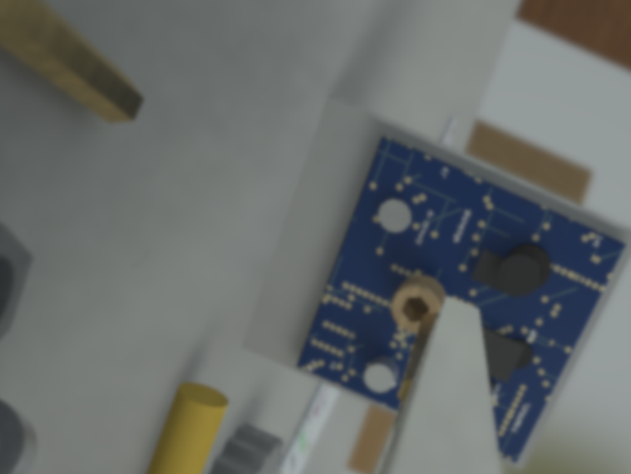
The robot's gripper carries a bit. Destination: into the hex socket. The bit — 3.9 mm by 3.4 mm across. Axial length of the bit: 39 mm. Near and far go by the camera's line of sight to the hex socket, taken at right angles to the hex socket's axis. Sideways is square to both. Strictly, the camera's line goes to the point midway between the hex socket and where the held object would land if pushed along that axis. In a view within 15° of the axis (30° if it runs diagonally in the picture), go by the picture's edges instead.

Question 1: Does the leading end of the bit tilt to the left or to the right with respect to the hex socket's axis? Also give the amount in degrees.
Left, 3 degrees
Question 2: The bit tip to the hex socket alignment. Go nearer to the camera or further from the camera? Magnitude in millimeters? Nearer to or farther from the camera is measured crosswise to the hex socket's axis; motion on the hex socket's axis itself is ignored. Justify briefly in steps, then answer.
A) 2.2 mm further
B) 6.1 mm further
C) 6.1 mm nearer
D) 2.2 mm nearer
Leading end at (432, 323), hex socket at (415, 309)
Gap along the axis ≈ 7.4 mm
Pushed straight in, it lands at (440, 308)
Its miss has a component of 13.0 px nearer to the camera
Scale that way ≈ 5.87 px/mm
Offset = 13.0 / 5.87 = 2.2 mm
Final answer: A
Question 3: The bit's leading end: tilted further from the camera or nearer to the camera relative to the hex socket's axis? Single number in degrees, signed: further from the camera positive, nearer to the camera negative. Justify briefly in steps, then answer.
If it were straight, the bit would be seen about 22° from end-on
It's seen about 12° from end-on
Its back end leans 22 - 12 = 10° nearer to the camera, so its leading end points further from the camera
Final answer: 10
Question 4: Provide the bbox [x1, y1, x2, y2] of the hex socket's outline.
[401, 296, 429, 322]
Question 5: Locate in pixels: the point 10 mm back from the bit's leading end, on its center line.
(428, 338)
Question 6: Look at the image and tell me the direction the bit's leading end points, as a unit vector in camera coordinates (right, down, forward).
[-0.01, -0.23, 0.97]
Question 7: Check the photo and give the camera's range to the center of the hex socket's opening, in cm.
14.4 cm
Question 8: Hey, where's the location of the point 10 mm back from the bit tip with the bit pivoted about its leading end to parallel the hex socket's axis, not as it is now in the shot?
(419, 347)
